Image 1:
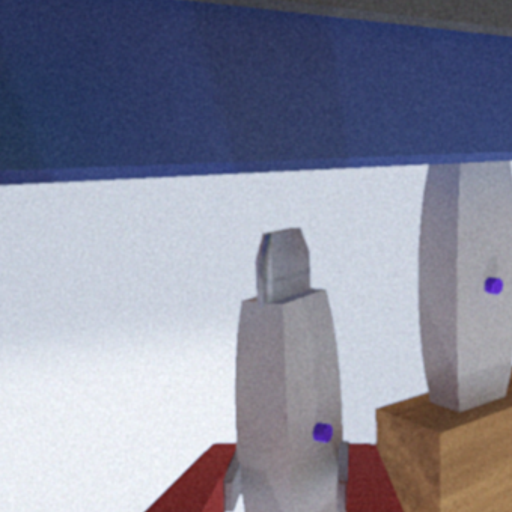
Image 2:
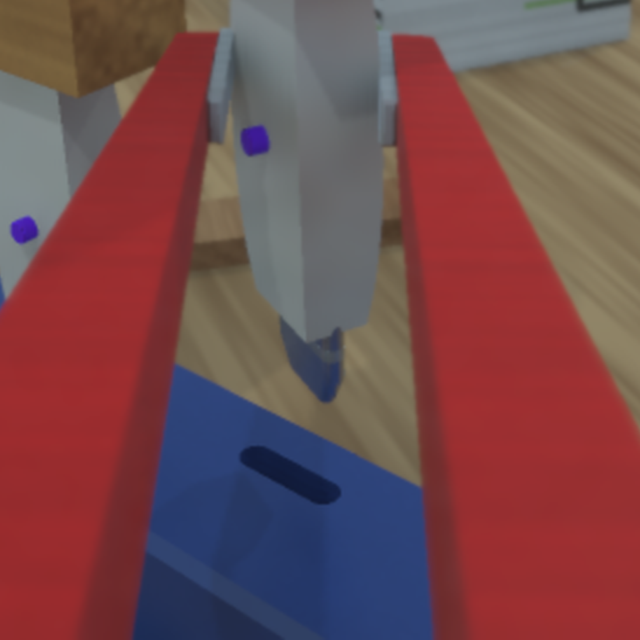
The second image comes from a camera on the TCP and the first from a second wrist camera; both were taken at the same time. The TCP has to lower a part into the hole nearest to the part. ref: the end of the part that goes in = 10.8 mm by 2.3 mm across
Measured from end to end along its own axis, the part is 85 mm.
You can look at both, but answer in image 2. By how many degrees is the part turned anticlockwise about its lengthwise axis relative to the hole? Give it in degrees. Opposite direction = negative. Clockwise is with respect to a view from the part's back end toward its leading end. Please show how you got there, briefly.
Across its leading end, its midline runs from (305, 383) to (320, 379)
Matched to the hole, that would run from (307, 385) to (317, 377)
So it's rolled about 23° clockwise
So: -23
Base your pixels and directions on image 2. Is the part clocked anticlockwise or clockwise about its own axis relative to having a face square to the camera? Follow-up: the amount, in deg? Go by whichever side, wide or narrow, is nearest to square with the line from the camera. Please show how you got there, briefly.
Across its leading end, its midline runs from (305, 383) to (320, 379)
Square to the camera, that would run from (304, 381) to (320, 381)
So it's rolled about 26° anticlockwise
So: anticlockwise, 26°
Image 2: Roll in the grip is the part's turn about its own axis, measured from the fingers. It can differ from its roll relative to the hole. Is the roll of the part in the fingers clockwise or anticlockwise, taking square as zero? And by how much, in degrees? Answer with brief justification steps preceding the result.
Across its leading end, its midline runs from (305, 383) to (320, 379)
Square in the fingers, that would run from (304, 381) to (320, 381)
So it's rolled about 28° anticlockwise
So: anticlockwise, 28°
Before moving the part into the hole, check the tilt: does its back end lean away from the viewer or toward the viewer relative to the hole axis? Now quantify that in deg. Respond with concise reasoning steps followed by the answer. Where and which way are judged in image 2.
If it were straight, the part would be seen about 55° from end-on
It's seen about 55° from end-on
Its back end leans 55 - 55 = 0°
So: 0°
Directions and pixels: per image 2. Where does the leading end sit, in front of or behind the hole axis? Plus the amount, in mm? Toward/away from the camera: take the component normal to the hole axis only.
behind, 3.3 mm
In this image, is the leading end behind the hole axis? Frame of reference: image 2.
yes
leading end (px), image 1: (282, 230)
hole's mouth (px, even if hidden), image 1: (296, 166)
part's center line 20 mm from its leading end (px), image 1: (289, 381)
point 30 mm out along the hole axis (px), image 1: (306, 403)
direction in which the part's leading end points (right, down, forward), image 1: [-0.02, -0.98, -0.22]
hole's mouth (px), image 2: (289, 474)
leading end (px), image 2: (312, 381)
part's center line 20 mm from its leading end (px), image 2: (306, 194)
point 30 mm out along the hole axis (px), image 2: (278, 192)
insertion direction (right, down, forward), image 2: [0.02, 0.93, 0.36]
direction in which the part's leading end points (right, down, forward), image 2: [0.02, 0.93, 0.36]
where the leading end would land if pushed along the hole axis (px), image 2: (314, 450)
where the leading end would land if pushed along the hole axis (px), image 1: (279, 165)
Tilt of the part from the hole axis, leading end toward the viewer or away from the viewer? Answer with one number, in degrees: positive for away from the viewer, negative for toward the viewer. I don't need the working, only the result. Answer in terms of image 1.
0
